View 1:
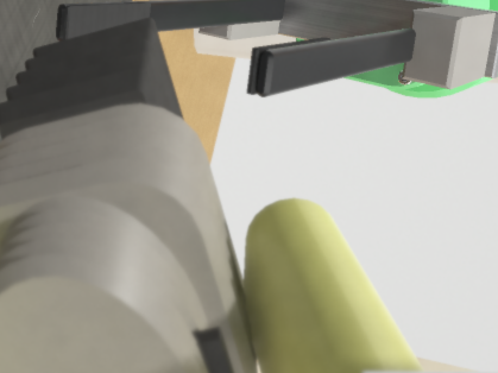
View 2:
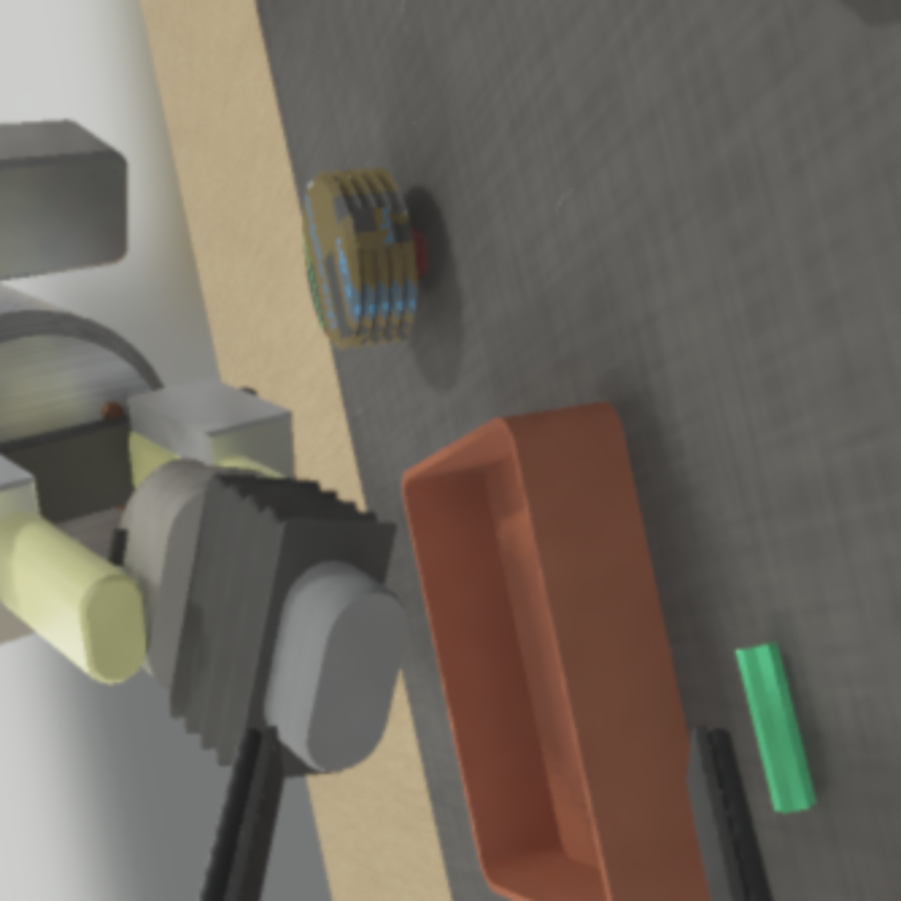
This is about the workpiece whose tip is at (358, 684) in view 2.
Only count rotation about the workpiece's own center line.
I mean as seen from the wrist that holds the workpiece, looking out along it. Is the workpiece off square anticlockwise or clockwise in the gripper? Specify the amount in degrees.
anticlockwise, 17°
